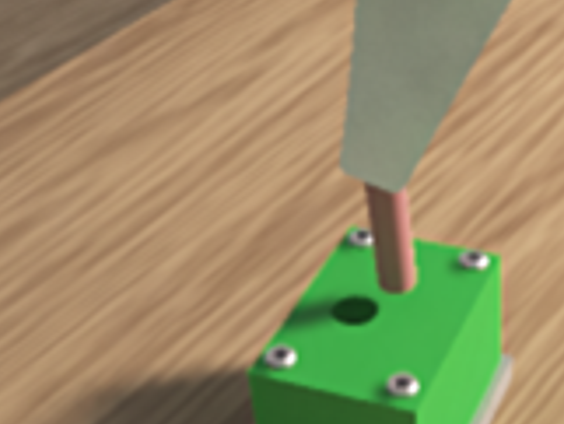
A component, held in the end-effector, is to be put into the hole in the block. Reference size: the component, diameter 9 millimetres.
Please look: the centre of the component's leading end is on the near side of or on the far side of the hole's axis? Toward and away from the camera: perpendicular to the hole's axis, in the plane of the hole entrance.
far side

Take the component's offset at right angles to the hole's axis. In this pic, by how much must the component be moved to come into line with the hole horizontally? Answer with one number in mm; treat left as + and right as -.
+10.0 mm

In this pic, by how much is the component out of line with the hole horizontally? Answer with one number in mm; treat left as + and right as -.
-10.0 mm

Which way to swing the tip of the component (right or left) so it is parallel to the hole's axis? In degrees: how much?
2° left

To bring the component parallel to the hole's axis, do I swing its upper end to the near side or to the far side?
far side

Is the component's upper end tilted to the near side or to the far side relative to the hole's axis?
near side

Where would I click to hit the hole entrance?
[355, 310]

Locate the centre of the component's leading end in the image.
[396, 280]

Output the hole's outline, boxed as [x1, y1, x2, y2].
[330, 295, 379, 325]

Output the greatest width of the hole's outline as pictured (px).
48

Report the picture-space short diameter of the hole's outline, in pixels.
30

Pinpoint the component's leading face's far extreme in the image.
[394, 266]

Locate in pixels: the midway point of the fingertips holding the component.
[381, 159]

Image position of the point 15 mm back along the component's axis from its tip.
[390, 234]

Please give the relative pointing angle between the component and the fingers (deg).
20

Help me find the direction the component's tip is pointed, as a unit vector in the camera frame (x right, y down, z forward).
[0.07, 0.68, 0.73]

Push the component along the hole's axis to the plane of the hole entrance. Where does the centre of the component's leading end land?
[397, 297]

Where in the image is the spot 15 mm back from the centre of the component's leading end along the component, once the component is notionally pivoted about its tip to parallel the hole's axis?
[392, 227]
